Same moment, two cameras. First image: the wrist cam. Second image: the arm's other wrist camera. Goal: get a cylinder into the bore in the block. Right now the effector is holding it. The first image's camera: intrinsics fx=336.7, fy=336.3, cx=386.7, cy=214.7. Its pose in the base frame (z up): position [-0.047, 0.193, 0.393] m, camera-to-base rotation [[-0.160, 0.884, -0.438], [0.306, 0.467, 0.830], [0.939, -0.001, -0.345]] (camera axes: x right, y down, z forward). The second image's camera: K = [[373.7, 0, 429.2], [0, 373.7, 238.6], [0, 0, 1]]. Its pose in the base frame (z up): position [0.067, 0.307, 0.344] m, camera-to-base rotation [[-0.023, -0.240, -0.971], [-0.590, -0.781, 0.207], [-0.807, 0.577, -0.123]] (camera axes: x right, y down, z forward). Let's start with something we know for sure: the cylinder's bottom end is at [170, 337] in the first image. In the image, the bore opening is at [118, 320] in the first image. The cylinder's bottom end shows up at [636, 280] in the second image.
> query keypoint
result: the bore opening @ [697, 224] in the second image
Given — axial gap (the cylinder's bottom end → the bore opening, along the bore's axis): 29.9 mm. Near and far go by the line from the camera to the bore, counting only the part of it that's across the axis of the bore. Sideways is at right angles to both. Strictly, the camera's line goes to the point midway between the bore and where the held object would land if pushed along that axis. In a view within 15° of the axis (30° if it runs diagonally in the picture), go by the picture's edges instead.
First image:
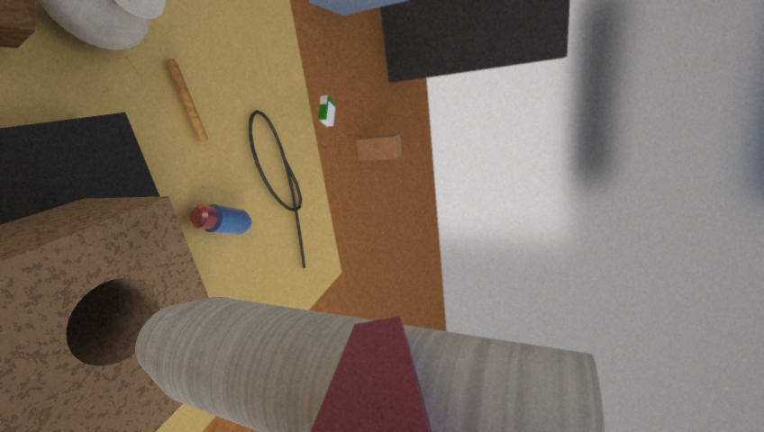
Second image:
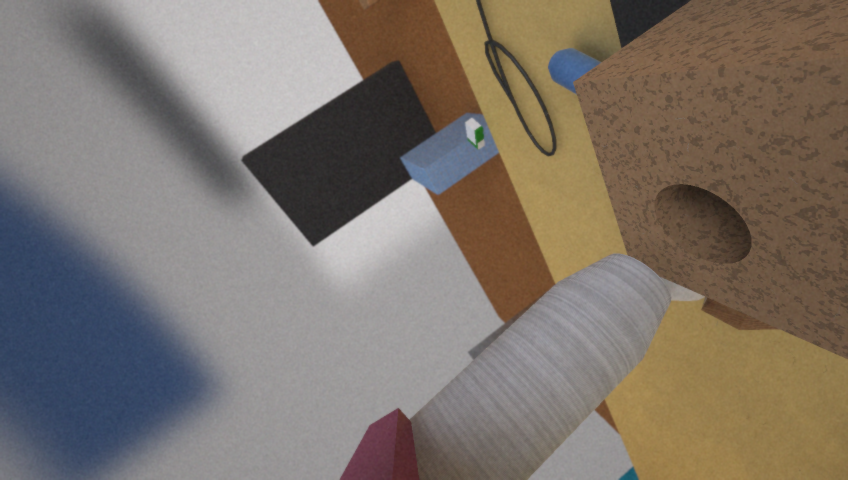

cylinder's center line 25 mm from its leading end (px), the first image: [222, 351]
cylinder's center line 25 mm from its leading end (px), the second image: [580, 335]
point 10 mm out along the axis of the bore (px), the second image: [675, 242]
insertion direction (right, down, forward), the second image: [0.81, -0.58, 0.12]
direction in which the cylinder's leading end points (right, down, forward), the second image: [0.76, -0.62, 0.18]
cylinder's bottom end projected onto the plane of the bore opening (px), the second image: [706, 224]
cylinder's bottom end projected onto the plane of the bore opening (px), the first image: [111, 327]
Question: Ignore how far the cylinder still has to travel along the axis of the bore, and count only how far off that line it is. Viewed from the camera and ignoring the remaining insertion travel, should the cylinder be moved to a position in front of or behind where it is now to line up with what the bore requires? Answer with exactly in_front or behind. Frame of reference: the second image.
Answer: behind
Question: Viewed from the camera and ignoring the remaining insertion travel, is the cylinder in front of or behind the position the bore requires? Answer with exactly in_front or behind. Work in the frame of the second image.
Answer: in_front
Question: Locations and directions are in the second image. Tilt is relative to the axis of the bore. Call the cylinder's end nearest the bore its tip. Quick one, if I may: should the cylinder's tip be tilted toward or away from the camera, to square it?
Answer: Toward
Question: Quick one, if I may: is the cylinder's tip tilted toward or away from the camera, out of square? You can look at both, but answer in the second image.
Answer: Away
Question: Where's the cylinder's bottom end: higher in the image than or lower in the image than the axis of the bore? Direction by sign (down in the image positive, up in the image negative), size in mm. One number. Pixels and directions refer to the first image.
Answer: 2.8
